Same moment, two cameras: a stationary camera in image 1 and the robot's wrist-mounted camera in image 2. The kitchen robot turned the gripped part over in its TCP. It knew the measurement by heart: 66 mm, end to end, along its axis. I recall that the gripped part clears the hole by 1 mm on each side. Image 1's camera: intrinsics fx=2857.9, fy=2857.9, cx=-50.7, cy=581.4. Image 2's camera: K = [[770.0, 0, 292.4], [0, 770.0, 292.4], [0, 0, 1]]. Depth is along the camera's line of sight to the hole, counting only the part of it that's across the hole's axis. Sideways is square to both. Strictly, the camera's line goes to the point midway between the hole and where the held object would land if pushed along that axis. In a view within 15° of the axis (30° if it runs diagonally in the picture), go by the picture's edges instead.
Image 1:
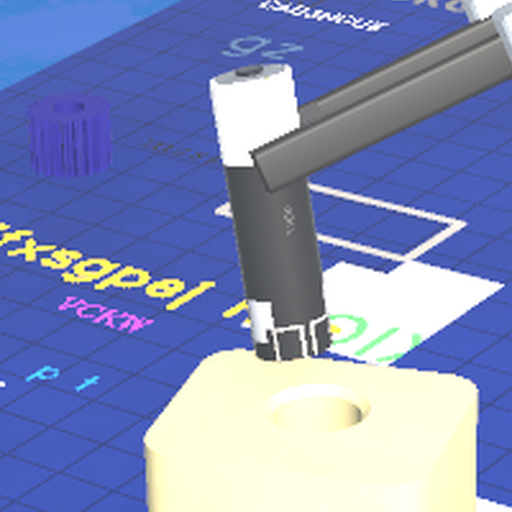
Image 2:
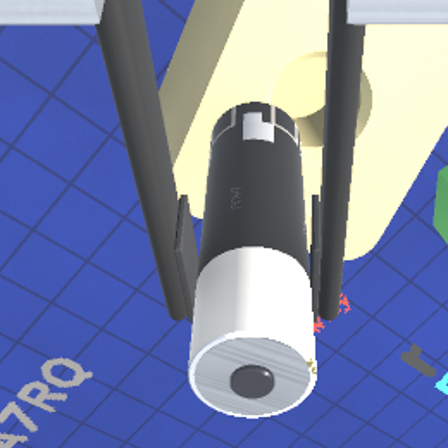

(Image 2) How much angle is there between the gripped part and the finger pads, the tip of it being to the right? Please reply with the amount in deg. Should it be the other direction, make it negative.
-2
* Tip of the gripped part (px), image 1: (294, 350)
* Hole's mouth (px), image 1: (317, 408)
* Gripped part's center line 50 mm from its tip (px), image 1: (260, 139)
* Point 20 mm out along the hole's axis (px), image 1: (315, 329)
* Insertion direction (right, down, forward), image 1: [0.08, 0.86, 0.51]
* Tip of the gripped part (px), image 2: (255, 141)
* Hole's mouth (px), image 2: (318, 107)
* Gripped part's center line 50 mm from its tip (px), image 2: (253, 306)
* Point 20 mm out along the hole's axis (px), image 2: (344, 146)
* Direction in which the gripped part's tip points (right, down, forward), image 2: [-0.03, -0.67, 0.75]
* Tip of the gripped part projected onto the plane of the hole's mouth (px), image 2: (249, 126)
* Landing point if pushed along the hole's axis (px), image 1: (295, 379)
